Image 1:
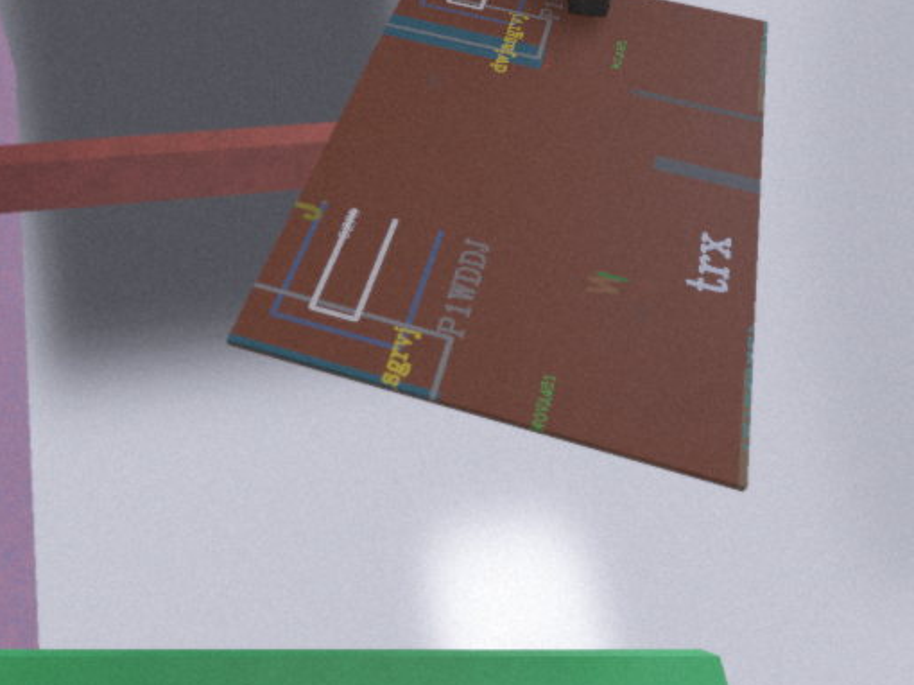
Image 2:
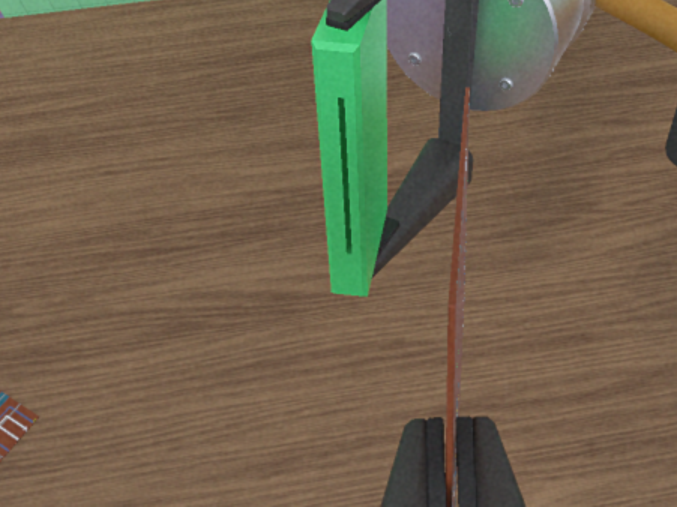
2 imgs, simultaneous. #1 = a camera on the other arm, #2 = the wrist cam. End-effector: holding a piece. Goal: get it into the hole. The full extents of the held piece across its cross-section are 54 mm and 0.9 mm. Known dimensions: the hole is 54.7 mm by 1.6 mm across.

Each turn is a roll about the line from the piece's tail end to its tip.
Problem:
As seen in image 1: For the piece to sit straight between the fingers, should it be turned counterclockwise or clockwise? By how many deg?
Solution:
2° clockwise
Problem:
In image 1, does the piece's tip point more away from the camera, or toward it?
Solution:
Toward
